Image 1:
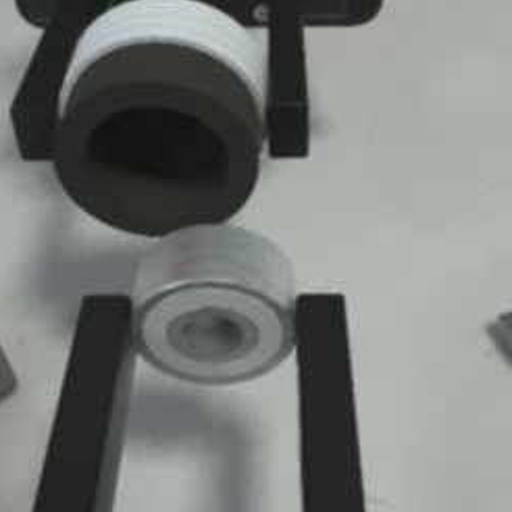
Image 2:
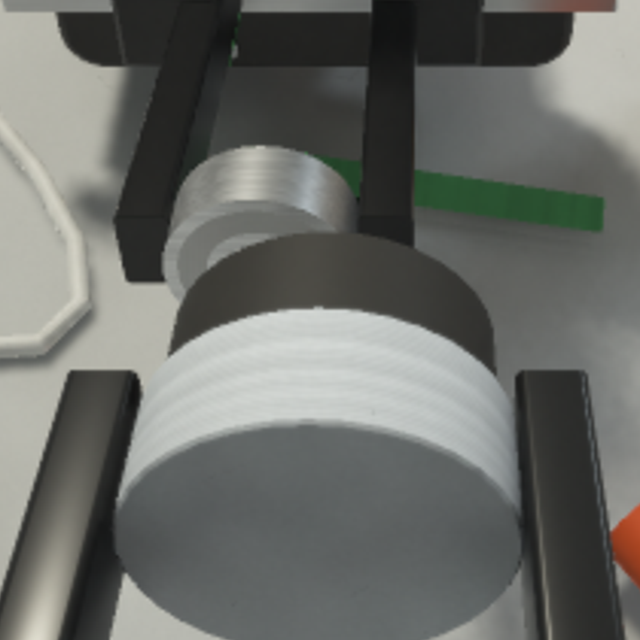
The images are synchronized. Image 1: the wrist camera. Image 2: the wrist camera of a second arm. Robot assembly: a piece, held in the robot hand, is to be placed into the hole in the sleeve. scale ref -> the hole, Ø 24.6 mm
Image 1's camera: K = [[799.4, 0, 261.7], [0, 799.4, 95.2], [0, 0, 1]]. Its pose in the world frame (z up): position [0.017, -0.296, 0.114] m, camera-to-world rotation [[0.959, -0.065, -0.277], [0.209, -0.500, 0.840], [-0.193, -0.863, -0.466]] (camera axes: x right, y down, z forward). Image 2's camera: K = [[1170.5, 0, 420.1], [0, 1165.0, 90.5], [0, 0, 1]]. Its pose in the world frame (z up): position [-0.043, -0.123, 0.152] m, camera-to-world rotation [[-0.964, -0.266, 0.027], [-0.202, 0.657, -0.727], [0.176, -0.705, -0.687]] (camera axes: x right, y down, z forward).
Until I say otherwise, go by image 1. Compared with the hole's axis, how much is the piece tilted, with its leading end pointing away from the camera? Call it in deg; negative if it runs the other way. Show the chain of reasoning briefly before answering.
If it were straight, the piece would be seen about 49° from end-on
It's seen about 49° from end-on
Its rear end leans 49 - 49 = 0°
=> 0
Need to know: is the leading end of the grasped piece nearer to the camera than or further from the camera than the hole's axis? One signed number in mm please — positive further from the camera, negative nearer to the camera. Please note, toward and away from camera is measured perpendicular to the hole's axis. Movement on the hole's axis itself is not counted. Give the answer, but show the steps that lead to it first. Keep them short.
Image 1: leading end at [216, 280], hole at [156, 165]
Image 2: leading end at [260, 271], hole at [334, 347]
Let g be the gap along the axis, d the offset away from image 1's camera, and s the offset to the right in image 1
s ≈ 11.6 mm
In image 1 it looks 15.7 mm out along the axis: 0.67 g + 0.74 d - 0.05 s = 15.7
In image 2 it looks 8.6 mm out along the axis: 0.76 g - 0.63 d - 0.16 s = 8.6
Solving: g = 18.3 mm, d = 5.5 mm
=> 5.5
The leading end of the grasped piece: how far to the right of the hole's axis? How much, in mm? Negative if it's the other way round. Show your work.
Leading end at [216, 280], hole at [156, 165]
Gap along the axis ≈ 18.4 mm
Pushed straight in, it lands at [222, 196]
Its miss has a component of 69.1 px to the right
Scale that way ≈ 5.96 px/mm
Offset = 69.1 / 5.96 = 11.6 mm
=> 11.6
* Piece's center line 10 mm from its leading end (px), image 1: [212, 334]
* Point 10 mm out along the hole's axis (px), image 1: [149, 207]
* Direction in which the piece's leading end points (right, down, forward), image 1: [0.01, -0.59, 0.81]
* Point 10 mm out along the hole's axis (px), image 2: [339, 280]
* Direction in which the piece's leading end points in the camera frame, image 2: [0.00, 0.60, -0.80]
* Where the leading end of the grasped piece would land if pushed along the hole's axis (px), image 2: [241, 391]
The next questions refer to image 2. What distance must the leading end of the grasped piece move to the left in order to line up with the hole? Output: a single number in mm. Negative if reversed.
-9.5
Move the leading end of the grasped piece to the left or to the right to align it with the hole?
Right
